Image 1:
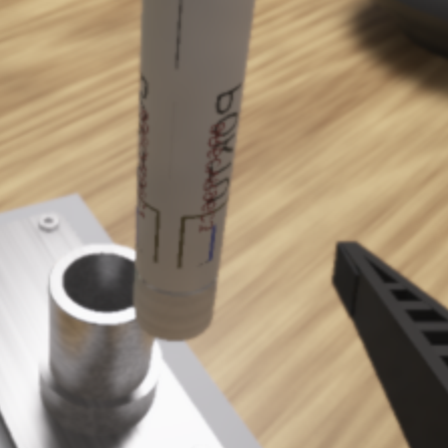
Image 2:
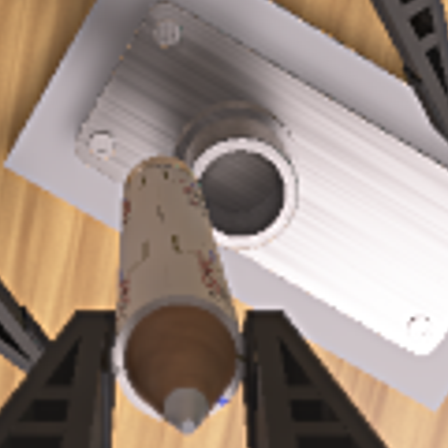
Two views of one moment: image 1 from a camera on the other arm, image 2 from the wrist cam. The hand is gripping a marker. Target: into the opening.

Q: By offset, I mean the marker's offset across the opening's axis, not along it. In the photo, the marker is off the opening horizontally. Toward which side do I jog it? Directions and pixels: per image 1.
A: The left side
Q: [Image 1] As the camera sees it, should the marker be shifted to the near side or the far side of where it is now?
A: the far side
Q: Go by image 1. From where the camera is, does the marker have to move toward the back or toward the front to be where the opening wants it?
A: back
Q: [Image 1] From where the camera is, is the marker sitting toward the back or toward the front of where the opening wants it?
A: front
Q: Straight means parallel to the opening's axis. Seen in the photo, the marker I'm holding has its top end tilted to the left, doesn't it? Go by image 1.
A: Yes
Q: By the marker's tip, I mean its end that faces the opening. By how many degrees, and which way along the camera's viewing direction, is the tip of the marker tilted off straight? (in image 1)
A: 2.0° away from the camera
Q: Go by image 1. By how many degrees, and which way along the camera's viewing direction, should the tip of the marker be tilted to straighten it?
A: 2.0° toward the camera
